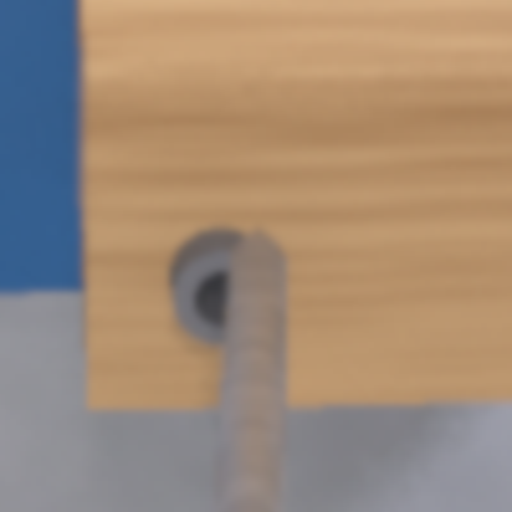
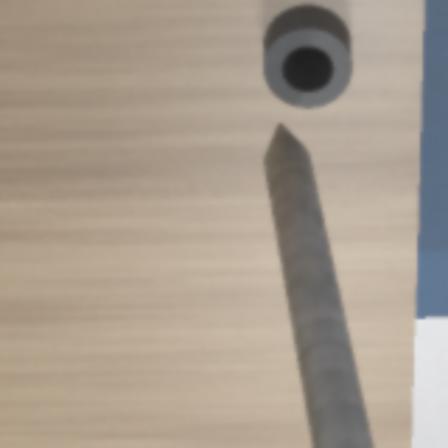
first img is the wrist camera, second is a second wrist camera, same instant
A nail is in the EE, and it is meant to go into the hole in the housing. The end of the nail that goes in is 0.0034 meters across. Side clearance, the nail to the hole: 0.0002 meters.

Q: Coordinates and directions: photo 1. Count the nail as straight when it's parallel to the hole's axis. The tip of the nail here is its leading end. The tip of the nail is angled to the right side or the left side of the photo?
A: It is angled to the right side.

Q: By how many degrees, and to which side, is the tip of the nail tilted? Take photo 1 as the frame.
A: 6° to the right

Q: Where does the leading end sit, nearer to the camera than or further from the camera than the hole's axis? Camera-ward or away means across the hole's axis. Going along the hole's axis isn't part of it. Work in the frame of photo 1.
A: nearer

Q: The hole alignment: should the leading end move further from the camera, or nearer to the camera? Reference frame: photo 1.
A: further

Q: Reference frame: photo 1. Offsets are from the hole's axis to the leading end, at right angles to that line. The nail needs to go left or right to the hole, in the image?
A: Left

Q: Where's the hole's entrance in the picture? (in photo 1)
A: (224,299)

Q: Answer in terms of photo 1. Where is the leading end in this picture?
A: (259,231)

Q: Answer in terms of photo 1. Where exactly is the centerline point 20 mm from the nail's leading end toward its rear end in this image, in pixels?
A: (254,366)

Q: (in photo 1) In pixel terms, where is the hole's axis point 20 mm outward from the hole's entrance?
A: (251,441)

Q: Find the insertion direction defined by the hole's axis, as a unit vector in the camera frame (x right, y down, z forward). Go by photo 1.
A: [0.00, -0.35, 0.94]

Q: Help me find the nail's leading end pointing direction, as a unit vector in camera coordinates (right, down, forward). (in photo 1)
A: [0.10, -0.35, 0.93]

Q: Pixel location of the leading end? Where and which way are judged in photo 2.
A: (280,126)

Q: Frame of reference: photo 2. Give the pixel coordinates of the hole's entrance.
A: (307,69)

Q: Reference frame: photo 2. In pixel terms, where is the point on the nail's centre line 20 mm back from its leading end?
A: (309,276)

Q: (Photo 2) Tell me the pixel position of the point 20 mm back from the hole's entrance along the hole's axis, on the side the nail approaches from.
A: (309,216)

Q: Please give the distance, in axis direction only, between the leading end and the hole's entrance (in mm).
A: 0.2 mm

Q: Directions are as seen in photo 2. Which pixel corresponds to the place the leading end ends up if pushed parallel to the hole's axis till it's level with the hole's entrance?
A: (280,125)

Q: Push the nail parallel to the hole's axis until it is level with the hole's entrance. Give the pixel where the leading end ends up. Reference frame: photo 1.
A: (258,230)

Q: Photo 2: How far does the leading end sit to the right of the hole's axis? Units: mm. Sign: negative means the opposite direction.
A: -2.0

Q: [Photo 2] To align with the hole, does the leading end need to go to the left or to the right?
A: right
